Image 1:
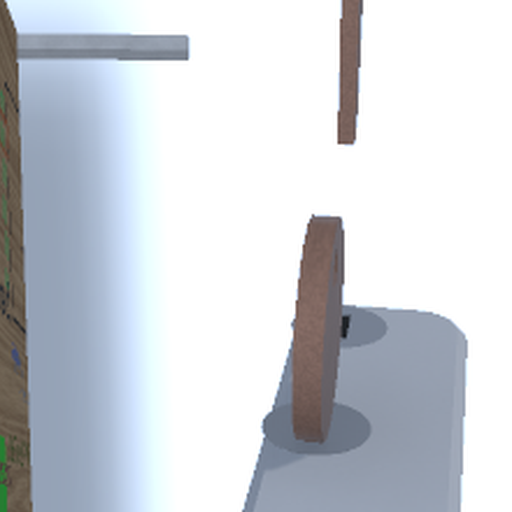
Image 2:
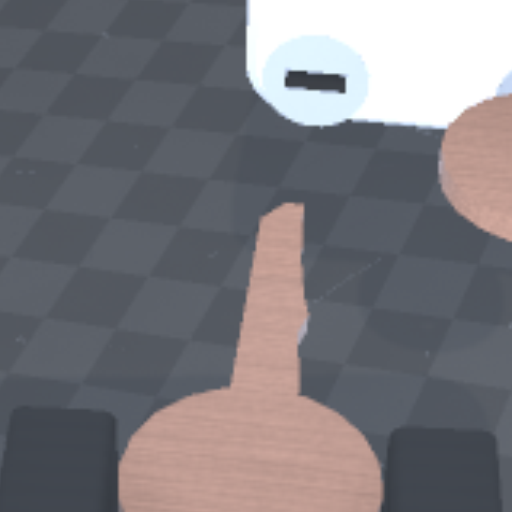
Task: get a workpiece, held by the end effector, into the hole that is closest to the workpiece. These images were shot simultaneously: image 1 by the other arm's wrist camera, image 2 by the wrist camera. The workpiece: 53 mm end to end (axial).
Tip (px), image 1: (346, 142)
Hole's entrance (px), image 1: (339, 326)
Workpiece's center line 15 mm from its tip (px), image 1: (351, 12)
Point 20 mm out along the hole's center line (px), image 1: (345, 177)
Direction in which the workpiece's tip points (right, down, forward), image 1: [-0.04, 0.82, 0.57]
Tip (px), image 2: (294, 211)
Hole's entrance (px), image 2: (315, 81)
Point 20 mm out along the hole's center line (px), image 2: (298, 186)
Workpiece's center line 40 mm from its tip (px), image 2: (251, 481)
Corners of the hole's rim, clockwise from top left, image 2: (286, 69), (346, 75), (345, 93), (284, 87)
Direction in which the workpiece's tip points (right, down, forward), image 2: [0.13, -0.70, 0.70]
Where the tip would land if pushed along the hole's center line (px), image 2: (315, 81)
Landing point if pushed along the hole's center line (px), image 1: (338, 326)
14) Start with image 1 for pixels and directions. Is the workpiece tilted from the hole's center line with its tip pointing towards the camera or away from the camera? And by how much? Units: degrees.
Away, 0.1 deg
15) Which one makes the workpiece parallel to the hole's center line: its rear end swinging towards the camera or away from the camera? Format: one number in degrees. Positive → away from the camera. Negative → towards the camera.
+0.1
